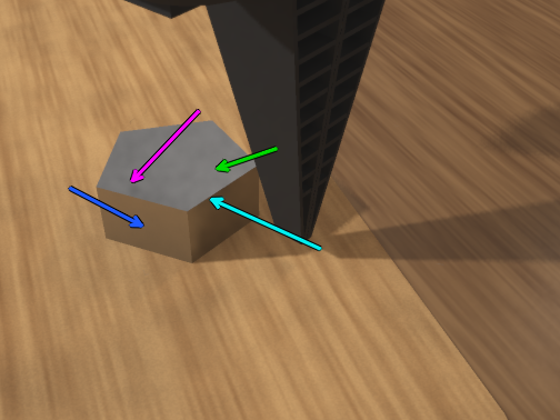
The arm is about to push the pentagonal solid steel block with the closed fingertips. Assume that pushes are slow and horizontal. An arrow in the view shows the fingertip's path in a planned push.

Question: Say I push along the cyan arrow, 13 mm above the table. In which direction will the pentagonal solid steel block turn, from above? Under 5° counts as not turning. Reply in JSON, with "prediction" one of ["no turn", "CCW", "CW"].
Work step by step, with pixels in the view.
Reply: The push goes from (319, 248) to (212, 199).
In the view, it goes mostly left.
The center of mass is at (177, 187).
The push's line passes through the center of mass.
Pushing left, through the center of mass, slides it with almost no turn.
Answer: {"prediction": "no turn"}
